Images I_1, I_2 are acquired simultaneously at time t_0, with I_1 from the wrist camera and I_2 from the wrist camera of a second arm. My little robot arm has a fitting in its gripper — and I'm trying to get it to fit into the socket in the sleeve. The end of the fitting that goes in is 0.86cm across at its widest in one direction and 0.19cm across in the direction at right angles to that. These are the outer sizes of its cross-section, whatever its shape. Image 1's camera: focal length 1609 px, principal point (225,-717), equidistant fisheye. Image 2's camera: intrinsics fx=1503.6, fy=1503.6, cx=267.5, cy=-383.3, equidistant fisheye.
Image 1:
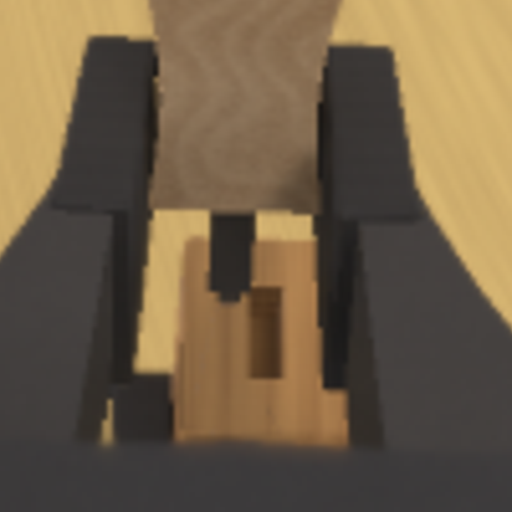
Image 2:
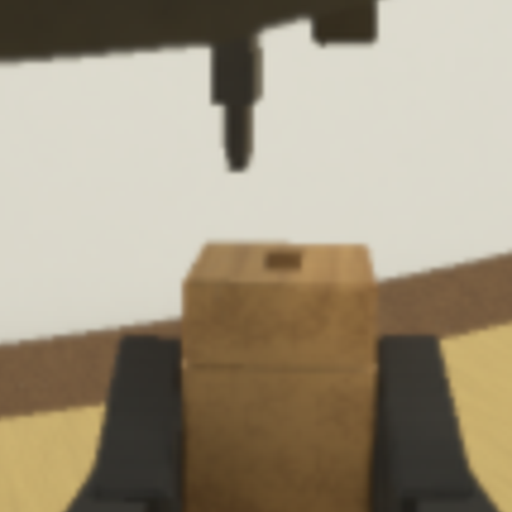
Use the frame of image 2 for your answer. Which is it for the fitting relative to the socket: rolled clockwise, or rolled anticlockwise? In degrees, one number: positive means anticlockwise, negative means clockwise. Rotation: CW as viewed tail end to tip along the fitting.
-1.4
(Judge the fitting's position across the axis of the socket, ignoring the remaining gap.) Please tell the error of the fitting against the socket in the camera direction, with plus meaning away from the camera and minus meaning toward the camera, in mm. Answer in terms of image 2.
+2 mm
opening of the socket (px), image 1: (266,332)
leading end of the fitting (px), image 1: (229,273)
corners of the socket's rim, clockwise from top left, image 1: (248,287), (283,288), (285,378), (248,377)
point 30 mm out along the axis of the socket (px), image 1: (298,133)
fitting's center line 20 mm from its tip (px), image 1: (236,135)
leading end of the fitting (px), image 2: (240,167)
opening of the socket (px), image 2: (282,260)
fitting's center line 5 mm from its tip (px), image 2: (238,108)
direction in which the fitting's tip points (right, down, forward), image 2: [0.03, 0.96, -0.27]
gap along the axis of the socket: 8 mm
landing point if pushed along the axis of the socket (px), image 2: (239,257)
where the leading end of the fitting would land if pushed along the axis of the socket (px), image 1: (224,318)
